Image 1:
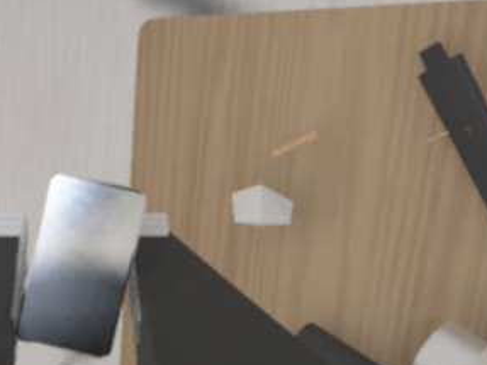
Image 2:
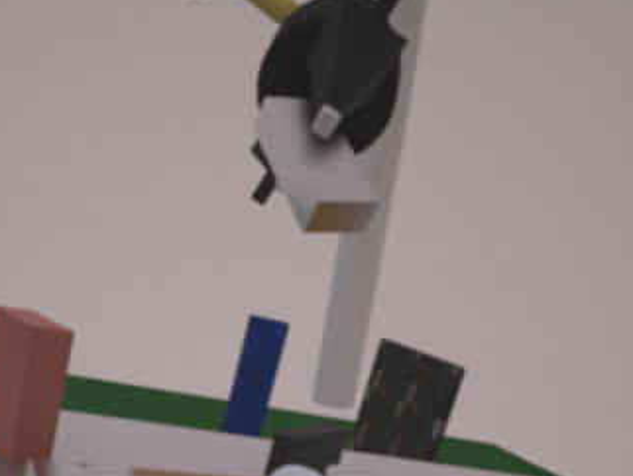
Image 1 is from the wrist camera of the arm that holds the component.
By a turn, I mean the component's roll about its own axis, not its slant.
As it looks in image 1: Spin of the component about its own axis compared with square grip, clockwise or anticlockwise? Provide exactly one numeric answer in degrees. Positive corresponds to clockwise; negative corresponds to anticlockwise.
13
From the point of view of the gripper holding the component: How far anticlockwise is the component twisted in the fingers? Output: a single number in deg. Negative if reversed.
-13
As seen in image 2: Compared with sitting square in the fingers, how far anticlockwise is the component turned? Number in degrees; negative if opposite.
13
